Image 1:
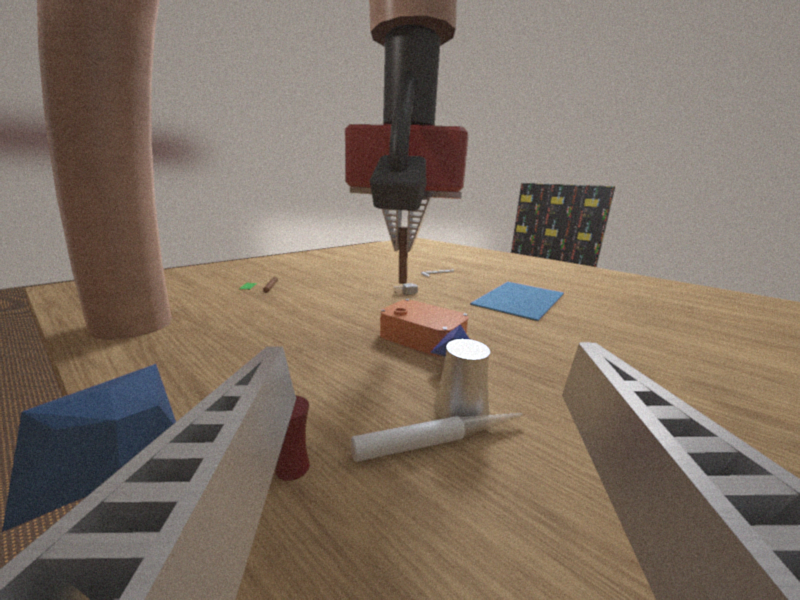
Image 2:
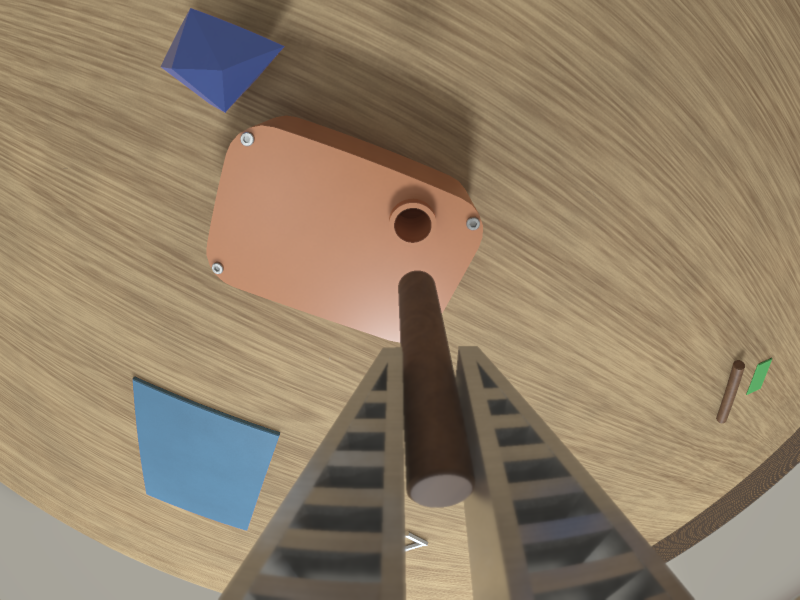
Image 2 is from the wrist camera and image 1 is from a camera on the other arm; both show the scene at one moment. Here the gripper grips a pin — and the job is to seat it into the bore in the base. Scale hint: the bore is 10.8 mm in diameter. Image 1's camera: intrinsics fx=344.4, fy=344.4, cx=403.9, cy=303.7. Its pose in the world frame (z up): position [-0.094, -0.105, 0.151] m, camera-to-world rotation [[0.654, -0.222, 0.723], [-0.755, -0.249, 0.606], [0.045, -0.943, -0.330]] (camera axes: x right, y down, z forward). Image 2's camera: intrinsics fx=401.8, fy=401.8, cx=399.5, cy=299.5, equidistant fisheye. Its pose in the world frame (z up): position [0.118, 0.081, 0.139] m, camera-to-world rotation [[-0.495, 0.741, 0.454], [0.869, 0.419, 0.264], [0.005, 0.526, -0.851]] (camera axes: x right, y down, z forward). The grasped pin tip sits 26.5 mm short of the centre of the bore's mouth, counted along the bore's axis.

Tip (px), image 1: (402, 283)
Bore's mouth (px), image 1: (400, 309)
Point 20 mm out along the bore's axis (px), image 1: (401, 290)
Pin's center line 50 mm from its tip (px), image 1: (403, 232)
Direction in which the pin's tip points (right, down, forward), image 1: [-0.02, 0.93, 0.36]
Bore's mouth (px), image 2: (412, 225)
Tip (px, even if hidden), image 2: (416, 286)
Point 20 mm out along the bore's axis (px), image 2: (415, 255)
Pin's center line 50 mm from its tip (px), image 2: (438, 461)
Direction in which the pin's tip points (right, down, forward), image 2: [-0.02, -0.49, 0.87]
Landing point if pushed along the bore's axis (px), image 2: (412, 241)
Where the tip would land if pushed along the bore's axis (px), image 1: (401, 308)
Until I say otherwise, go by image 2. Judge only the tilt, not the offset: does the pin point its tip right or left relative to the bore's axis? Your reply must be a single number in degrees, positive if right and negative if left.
-1.2
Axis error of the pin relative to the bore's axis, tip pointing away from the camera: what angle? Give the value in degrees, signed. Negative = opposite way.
2.1
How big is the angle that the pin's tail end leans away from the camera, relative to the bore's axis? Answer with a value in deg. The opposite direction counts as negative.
-2.1
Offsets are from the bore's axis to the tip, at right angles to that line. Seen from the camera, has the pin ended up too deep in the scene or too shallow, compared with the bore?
Too deep
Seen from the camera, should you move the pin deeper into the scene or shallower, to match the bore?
Shallower
